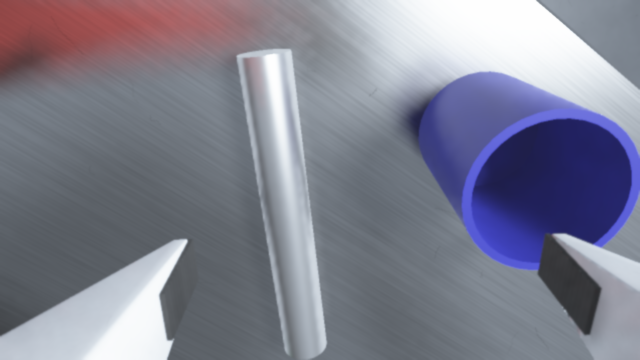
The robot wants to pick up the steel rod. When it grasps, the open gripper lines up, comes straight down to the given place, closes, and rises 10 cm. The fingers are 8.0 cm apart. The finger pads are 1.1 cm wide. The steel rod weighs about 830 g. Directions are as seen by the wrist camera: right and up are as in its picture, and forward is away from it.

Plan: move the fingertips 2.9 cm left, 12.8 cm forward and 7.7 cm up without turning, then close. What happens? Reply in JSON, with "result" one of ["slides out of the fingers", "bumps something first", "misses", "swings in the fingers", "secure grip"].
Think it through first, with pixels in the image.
Open fingertips: (207, 66) and (363, 63)
Their height above the table: 0.9 cm
Way in: clear.
The fingers overlap it by 1.8 cm from their tips.
Width at the pads: 2.7 cm
Once gripped, the pads press on it head-on.
Weight: about 830 g
Center of mass: (287, 217), 8.5 cm horizontally from the middle of where it's gripped
That's more twist than the pads can resist.
Answer: {"result": "swings in the fingers"}

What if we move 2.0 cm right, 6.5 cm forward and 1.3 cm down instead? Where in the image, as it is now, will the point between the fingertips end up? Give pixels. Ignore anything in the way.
(402, 263)

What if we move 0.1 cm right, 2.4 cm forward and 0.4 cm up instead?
(361, 228)
